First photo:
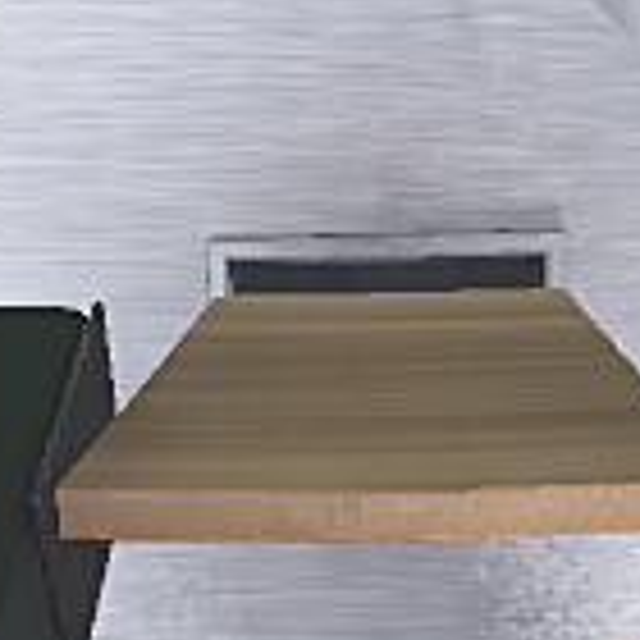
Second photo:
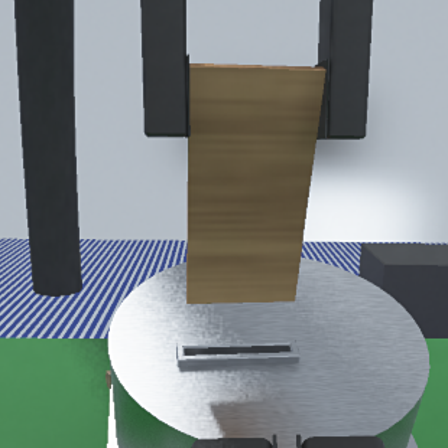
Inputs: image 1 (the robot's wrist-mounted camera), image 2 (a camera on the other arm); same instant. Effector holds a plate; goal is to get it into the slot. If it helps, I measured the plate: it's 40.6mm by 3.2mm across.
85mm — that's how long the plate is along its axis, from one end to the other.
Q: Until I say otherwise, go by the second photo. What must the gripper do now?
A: It's lined up and straight, so guide it straight in.

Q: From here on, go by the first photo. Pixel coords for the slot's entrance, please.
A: (388, 276)

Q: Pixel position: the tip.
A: (390, 306)

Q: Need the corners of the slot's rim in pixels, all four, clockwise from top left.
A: (228, 261), (547, 253), (547, 289), (229, 297)

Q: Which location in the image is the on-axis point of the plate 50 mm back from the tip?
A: (391, 395)

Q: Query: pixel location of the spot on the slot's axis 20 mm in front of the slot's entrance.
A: (388, 298)

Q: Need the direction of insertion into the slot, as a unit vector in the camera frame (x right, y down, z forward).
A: [0.06, 0.03, 1.00]

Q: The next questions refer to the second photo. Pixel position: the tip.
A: (241, 300)

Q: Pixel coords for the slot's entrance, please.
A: (238, 348)

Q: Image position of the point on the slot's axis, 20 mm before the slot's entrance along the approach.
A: (241, 307)

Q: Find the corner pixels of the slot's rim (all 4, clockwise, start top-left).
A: (184, 346), (289, 343), (291, 351), (184, 354)

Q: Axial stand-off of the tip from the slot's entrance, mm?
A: 22.9 mm

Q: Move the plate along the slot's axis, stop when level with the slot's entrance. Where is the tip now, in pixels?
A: (237, 348)

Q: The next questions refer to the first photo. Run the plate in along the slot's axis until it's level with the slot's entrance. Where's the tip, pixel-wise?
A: (389, 280)

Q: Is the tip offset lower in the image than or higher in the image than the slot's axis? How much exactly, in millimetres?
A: Lower, 0.6 mm
